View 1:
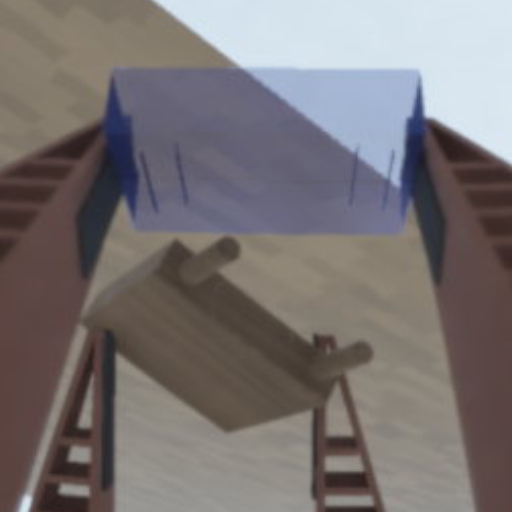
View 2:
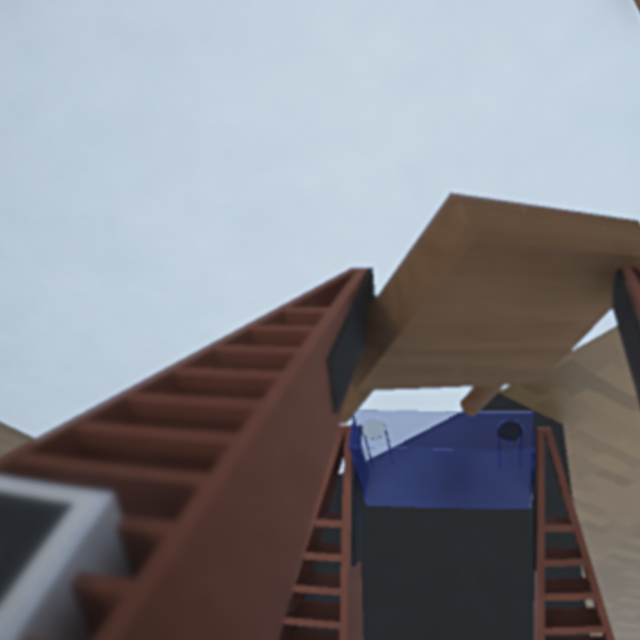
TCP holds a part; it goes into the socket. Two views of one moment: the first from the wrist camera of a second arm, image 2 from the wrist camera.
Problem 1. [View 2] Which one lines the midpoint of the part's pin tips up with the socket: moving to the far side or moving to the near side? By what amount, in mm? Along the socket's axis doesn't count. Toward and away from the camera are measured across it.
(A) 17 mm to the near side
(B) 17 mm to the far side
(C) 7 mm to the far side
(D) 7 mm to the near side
C
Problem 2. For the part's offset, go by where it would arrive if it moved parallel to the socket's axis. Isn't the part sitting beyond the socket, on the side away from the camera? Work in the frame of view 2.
No
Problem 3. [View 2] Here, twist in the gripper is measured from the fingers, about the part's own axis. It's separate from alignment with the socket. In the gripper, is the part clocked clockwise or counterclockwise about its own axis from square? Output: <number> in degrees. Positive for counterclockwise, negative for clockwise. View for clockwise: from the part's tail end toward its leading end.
27
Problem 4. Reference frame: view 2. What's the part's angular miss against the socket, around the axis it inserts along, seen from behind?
26 degrees counterclockwise
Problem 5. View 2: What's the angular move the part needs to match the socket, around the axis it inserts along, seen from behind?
26 degrees clockwise
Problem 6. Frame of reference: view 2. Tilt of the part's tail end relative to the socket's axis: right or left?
right
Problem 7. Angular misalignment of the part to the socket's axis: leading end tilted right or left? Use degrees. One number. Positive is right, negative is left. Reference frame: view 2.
-32
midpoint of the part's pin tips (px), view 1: (300, 301)
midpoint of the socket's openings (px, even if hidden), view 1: (268, 204)
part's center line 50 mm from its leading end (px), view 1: (167, 362)
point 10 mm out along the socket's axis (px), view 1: (269, 235)
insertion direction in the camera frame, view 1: [-0.04, -0.63, -0.77]
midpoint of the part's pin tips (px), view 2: (406, 412)
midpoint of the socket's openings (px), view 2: (441, 429)
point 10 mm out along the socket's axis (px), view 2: (438, 402)
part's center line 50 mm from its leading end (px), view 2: (559, 237)
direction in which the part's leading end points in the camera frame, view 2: [-0.51, 0.69, 0.52]
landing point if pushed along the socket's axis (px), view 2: (415, 461)
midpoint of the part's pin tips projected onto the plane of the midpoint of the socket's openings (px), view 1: (302, 253)
